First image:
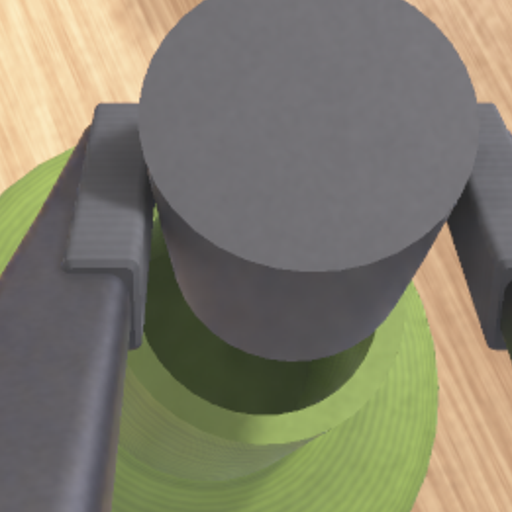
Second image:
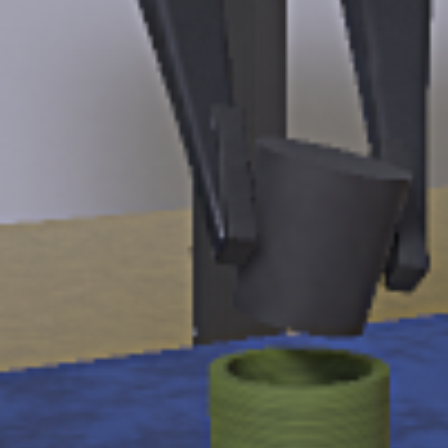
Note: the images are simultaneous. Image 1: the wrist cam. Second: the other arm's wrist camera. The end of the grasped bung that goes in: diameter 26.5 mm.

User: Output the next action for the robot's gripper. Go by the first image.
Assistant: Swing the grasped bung's tail end 11° right and 5° down in the image, pivoting on its bottom. Move the grasped bung 1.0 mm left and 1.9 mm down in the image. Then slide it straight in.
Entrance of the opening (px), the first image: [259, 289]
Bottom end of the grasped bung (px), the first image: [290, 246]
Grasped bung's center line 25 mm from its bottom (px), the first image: [305, 136]
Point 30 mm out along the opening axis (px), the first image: [337, 199]
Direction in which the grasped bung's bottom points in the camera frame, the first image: [0.00, 0.44, 0.90]
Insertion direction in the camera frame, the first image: [-0.20, 0.36, 0.91]
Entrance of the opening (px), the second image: [299, 367]
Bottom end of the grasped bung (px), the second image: [298, 316]
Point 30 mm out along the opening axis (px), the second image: [300, 203]
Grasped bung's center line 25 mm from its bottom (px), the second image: [329, 181]
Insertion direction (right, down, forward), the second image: [-0.02, 0.94, 0.33]
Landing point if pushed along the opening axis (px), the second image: [297, 370]
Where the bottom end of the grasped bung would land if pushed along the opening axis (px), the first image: [267, 273]

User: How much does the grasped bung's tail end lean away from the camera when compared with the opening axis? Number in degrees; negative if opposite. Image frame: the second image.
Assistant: -1

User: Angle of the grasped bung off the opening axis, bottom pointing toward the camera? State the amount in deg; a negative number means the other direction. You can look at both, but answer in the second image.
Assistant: -1
